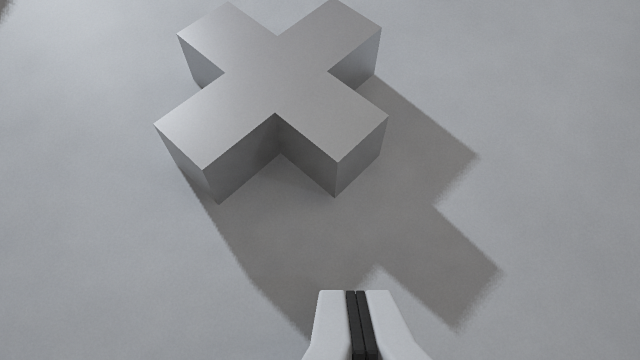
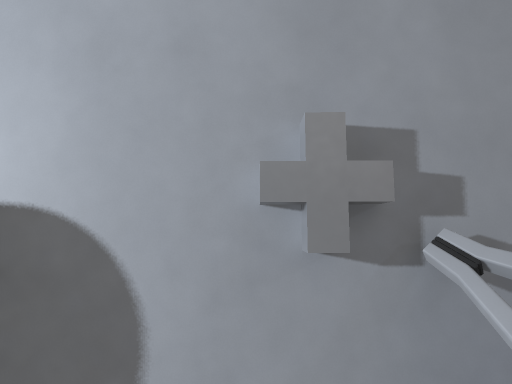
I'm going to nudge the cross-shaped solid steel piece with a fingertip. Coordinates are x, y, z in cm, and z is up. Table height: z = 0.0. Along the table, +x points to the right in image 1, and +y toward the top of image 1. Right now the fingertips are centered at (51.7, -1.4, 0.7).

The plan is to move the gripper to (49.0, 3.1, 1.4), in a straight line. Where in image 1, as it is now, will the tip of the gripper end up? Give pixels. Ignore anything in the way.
(263, 155)

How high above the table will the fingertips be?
1.4 cm

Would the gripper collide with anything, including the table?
Yes.
